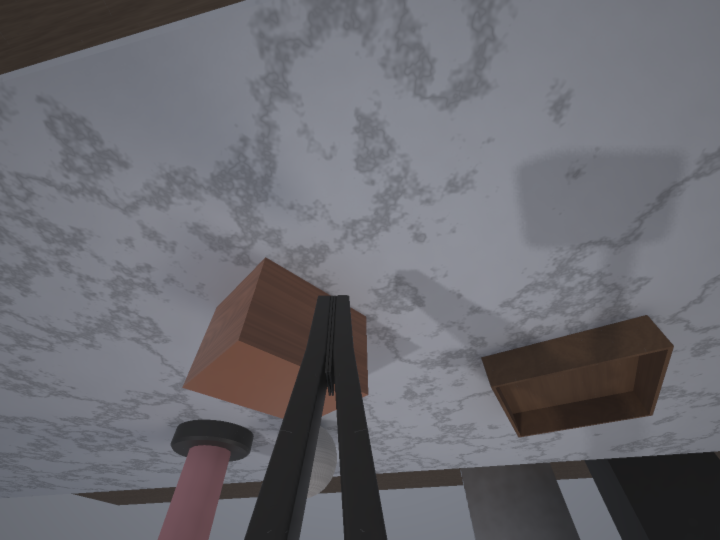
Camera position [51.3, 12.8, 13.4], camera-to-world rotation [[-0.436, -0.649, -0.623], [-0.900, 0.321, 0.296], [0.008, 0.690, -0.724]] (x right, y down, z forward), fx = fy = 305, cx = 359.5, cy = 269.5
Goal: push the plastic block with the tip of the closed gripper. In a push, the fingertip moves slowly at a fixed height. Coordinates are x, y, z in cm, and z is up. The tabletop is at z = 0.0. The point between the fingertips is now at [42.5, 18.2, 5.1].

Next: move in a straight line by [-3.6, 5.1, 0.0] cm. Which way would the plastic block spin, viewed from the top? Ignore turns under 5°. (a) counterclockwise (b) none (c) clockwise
b

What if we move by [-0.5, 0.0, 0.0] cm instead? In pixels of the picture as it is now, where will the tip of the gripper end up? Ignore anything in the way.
[340, 315]

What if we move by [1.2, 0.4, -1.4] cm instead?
[315, 272]

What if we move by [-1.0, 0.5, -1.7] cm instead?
[336, 296]

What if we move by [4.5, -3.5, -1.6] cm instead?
[362, 170]
